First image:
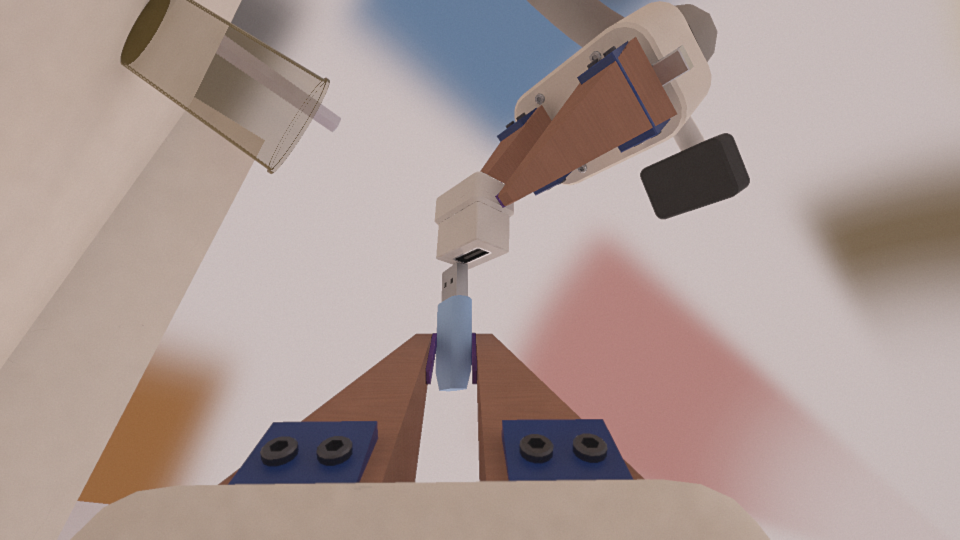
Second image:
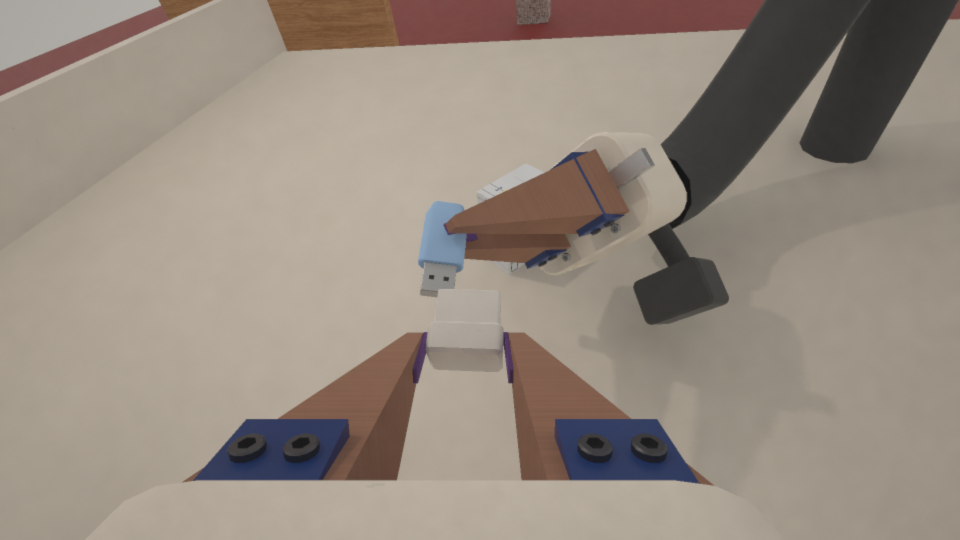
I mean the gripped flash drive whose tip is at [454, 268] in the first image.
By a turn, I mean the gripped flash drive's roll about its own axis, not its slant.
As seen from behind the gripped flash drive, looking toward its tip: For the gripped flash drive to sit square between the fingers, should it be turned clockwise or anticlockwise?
anticlockwise

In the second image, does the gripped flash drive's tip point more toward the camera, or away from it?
toward
